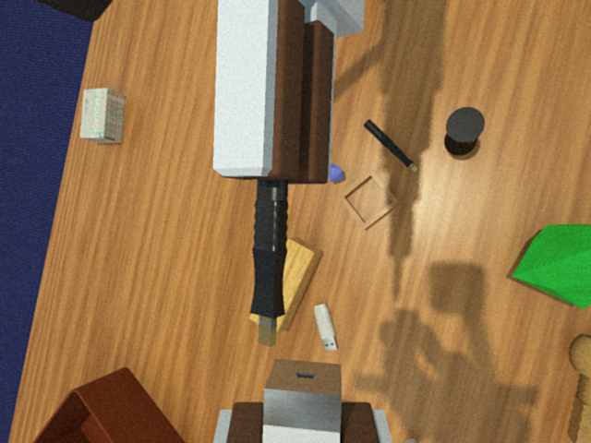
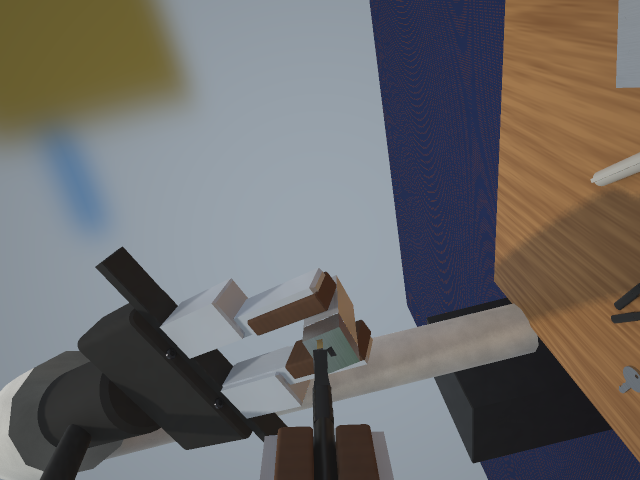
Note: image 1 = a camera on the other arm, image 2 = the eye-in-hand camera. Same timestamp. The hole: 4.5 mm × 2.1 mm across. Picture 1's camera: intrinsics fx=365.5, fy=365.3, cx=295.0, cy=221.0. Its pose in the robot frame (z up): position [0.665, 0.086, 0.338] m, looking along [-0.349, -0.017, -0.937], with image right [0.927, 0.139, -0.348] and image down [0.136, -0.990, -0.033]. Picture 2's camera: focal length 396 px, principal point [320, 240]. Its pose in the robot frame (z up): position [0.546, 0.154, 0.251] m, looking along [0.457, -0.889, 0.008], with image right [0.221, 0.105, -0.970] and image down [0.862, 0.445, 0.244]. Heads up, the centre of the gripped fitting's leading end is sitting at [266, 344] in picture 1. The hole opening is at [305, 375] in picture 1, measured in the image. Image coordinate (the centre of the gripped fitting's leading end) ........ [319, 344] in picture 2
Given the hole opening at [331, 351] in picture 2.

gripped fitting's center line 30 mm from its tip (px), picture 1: [271, 214]
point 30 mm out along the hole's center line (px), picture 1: [310, 245]
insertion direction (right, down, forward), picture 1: [-0.03, 1.00, 0.09]
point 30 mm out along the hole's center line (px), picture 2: [333, 423]
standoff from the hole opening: 6 mm
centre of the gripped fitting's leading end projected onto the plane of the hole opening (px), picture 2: [319, 331]
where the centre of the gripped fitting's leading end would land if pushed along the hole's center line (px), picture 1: [265, 371]
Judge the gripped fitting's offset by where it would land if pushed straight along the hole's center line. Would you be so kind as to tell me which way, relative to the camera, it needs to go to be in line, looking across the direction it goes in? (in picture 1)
Toward the camera
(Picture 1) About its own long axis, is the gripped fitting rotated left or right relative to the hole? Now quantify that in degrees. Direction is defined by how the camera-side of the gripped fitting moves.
left, 26°
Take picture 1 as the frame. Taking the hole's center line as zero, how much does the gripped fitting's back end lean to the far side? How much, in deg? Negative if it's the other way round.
3
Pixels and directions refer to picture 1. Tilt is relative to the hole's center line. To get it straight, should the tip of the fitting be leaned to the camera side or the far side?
Lean it 3° to the far side.
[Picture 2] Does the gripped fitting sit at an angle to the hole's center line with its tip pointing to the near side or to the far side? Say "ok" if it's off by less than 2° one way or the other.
ok
